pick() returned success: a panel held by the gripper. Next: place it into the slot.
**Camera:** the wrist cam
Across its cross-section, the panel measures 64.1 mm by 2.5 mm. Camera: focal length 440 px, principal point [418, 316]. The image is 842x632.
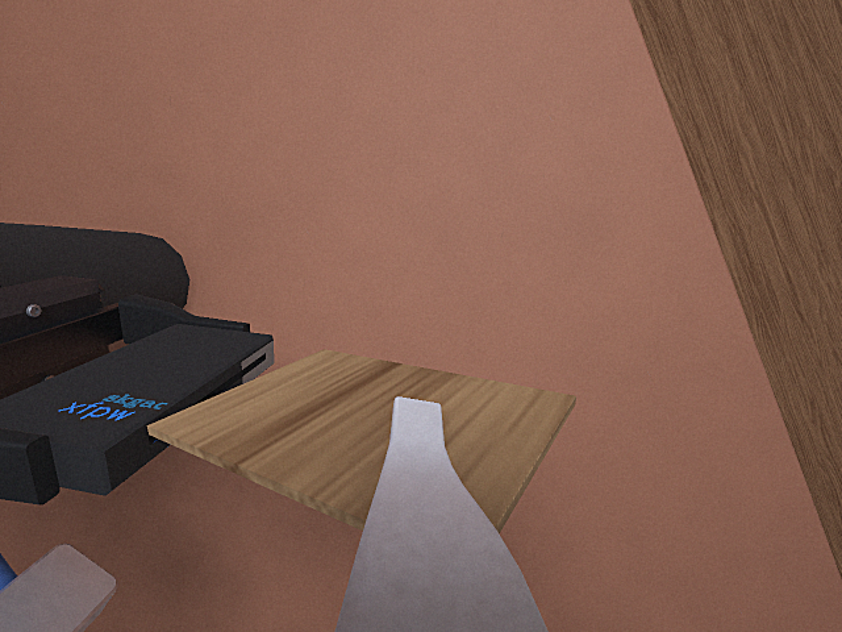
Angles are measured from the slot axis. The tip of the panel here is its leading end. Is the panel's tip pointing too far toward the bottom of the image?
No
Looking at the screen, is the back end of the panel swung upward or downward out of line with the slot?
downward
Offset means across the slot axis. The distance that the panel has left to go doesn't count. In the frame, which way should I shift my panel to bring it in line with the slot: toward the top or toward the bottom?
bottom
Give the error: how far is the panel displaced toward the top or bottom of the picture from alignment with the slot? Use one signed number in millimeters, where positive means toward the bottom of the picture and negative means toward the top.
-3.6 mm
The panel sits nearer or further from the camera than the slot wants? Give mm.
Nearer, 13.2 mm.
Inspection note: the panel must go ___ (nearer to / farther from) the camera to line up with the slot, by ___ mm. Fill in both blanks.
Farther from, 13.2 mm
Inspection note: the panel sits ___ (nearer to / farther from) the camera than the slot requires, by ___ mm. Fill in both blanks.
Nearer to, 13.2 mm
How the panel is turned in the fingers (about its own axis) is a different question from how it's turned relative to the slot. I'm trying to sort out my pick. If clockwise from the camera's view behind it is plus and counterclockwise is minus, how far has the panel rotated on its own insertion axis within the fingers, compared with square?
-3°
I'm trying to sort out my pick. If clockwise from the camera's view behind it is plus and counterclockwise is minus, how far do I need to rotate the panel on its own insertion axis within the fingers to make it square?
3°
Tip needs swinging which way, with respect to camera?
Toward the camera.
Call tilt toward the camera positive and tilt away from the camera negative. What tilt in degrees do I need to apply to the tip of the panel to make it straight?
+22°
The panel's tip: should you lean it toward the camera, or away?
toward
